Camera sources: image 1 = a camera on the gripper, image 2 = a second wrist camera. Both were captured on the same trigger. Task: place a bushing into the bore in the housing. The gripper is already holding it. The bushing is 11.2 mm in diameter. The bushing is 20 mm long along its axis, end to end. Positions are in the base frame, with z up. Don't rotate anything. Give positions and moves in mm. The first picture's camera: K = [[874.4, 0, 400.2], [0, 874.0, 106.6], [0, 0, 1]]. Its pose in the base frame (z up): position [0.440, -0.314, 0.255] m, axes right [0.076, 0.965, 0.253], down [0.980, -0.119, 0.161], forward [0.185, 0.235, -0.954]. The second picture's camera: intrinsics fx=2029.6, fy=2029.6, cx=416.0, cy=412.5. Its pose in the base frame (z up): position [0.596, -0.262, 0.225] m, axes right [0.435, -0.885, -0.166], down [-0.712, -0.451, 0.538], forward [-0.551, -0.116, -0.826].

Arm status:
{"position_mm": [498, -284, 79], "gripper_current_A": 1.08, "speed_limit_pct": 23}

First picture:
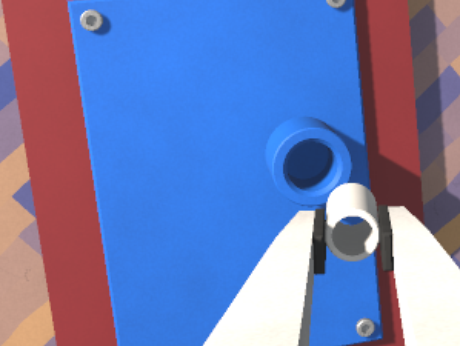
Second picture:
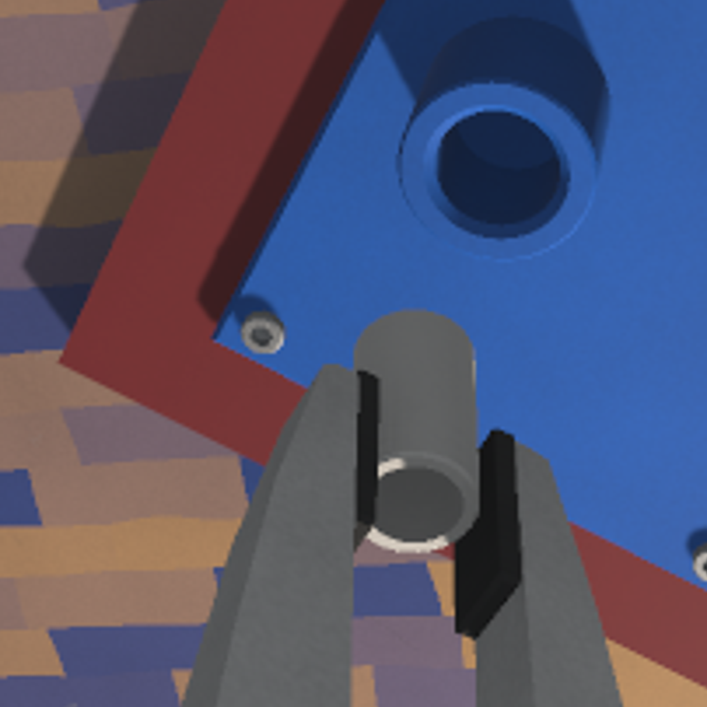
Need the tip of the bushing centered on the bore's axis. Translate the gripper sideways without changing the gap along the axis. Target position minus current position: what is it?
[0, -2, 0]
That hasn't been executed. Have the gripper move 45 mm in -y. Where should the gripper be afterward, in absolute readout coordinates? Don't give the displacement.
[498, -329, 79]
